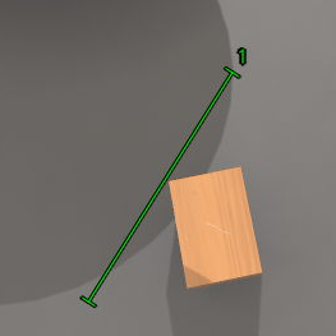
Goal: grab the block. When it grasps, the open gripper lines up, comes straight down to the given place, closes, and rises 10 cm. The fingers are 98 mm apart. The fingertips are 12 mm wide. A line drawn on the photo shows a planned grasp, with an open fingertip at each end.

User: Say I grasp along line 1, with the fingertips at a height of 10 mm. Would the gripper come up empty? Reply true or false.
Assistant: true
